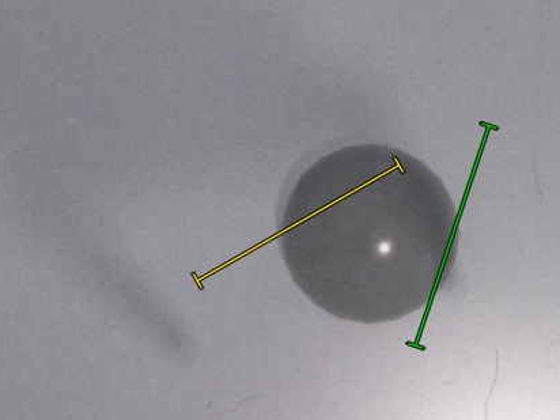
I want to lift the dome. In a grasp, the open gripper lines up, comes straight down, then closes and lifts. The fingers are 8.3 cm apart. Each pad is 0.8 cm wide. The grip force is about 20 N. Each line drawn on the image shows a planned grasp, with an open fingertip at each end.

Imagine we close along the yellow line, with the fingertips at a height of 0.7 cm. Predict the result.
A finger hits the dome on the way in.
